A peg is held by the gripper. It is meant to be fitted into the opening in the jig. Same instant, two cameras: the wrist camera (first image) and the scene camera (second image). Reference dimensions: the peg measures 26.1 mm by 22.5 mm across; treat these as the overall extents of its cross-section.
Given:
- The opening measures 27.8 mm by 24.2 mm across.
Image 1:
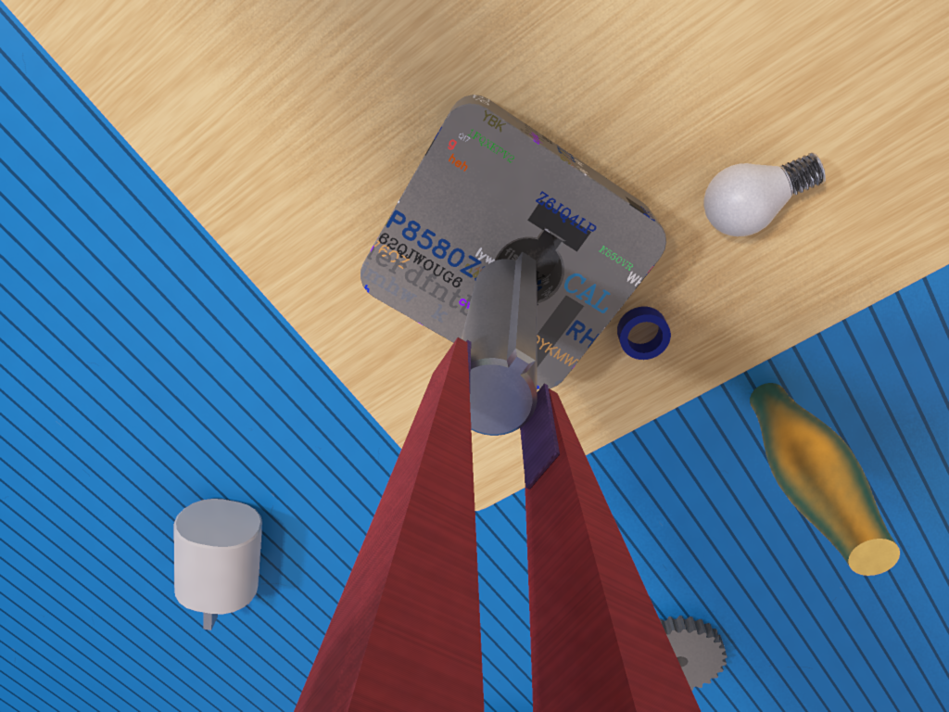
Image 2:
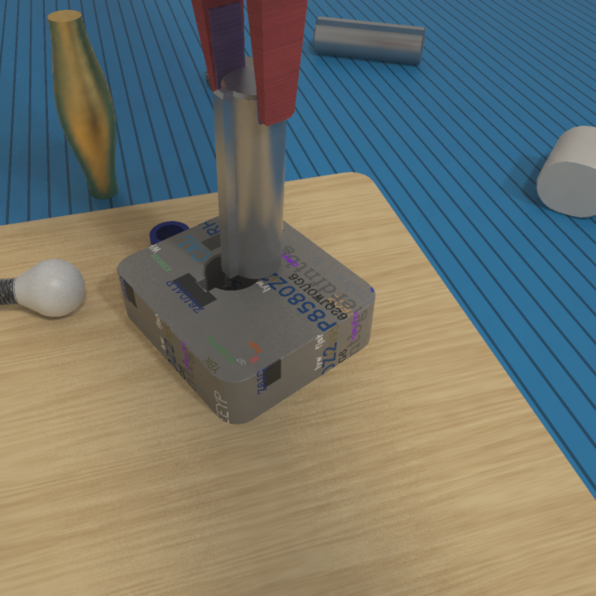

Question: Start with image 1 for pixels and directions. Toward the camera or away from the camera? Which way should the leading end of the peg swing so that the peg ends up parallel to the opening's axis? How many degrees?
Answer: 1° toward
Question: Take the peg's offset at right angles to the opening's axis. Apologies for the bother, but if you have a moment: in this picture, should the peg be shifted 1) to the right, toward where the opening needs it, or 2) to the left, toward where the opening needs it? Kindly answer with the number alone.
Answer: 1
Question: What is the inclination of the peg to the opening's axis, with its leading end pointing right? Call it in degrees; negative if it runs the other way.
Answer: 2
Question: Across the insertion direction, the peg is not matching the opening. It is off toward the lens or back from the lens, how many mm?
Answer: Back from the lens, 5.2 mm.
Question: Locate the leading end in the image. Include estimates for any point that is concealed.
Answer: (505, 288)
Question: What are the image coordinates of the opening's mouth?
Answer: (528, 271)
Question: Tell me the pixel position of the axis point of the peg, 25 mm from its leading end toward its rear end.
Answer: (502, 314)
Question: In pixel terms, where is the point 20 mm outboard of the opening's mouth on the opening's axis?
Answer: (530, 292)
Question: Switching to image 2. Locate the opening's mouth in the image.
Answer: (232, 270)
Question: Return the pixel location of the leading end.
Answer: (255, 262)
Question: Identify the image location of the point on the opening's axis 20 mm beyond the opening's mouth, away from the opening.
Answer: (230, 232)
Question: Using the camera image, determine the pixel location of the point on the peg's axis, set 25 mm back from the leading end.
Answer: (255, 215)
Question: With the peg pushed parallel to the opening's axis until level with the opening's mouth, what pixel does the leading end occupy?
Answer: (255, 265)
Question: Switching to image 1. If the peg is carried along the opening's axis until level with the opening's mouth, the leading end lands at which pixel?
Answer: (505, 286)
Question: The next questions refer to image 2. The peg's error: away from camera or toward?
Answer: Away from the camera.
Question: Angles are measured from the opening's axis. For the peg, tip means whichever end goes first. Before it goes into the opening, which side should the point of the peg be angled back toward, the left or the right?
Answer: It should be angled back toward the right.
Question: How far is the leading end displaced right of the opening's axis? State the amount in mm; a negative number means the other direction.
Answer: 9.6
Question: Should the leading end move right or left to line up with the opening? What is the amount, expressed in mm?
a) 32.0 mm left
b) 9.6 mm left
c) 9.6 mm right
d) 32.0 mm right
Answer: b
